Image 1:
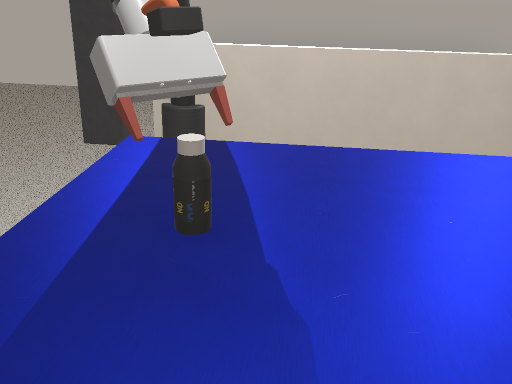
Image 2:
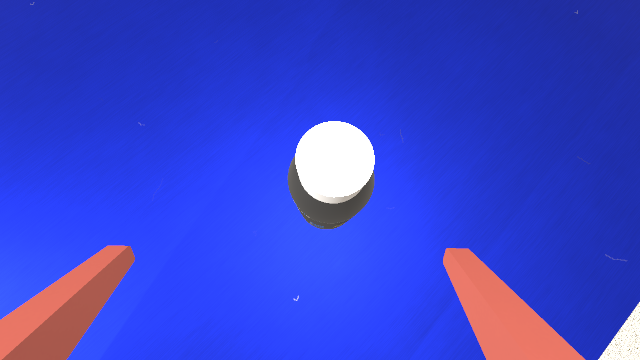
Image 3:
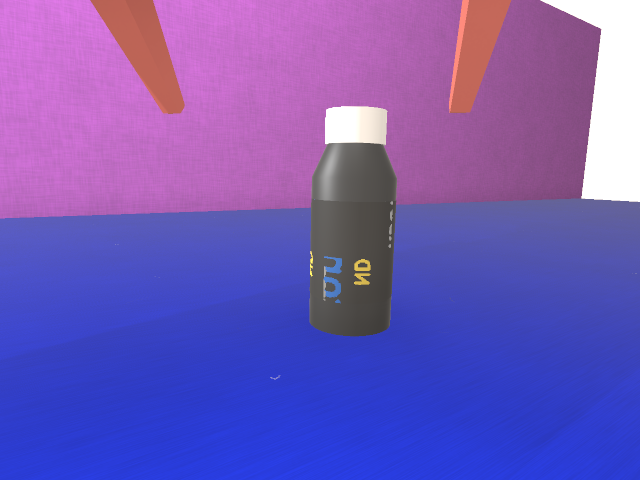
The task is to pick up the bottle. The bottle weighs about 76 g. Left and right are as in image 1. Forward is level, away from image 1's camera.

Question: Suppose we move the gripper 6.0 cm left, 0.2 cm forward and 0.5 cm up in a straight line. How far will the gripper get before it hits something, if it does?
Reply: All the way
